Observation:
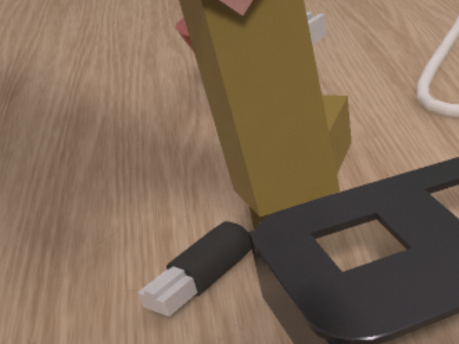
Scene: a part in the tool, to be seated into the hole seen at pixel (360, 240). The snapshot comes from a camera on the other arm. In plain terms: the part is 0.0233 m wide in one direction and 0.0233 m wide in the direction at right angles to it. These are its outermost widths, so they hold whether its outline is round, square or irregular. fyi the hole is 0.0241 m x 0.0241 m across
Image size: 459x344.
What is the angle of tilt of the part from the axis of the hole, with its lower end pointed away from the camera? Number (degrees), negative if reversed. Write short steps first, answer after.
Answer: Lower end at (285, 191)
30 mm back along its center line: (259, 80)
If it were straight, that would be at (268, 84)
The difference has a component of 6.5 px further from the camera
At about 1.54 px/mm, that's 6.5 / 1.54 = 4.2 mm
Its tail end leans asin(4.2 / 30) = 8° that way, so its lower end points nearer to the camera
Answer: -8
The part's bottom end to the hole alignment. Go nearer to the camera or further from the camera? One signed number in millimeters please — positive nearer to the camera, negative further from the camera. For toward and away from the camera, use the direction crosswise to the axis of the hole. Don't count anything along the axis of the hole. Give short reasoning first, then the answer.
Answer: Lower end at (285, 191), hole at (360, 240)
Gap along the axis ≈ 24.5 mm
Pushed straight in, it lands at (297, 262)
Its miss has a component of 15.0 px nearer to the camera
Scale that way ≈ 1.84 px/mm
Offset = 15.0 / 1.84 = 8.2 mm
Answer: -8.2
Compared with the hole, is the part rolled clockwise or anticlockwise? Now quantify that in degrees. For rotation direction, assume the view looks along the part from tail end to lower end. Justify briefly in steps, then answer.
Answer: Across its lower end, its midline runs from (246, 203) to (323, 179)
Matched to the hole, that would run from (246, 203) to (323, 179)
So it's rolled about 0°
Answer: 0 degrees
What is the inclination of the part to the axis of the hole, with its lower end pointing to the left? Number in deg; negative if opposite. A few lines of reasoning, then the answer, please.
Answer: Lower end at (285, 191)
30 mm back along its center line: (259, 80)
If it were straight, that would be at (268, 84)
The difference has a component of 9.2 px to the left
At about 4.02 px/mm, that's 9.2 / 4.02 = 2.3 mm
Its tail end leans asin(2.3 / 30) = 4° that way, so its lower end points to the right
Answer: -4
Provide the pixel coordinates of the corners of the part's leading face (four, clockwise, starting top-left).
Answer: (234, 190), (308, 168), (340, 191), (260, 216)
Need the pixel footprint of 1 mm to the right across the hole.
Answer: 3.1
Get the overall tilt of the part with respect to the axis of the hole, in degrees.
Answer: 9 degrees
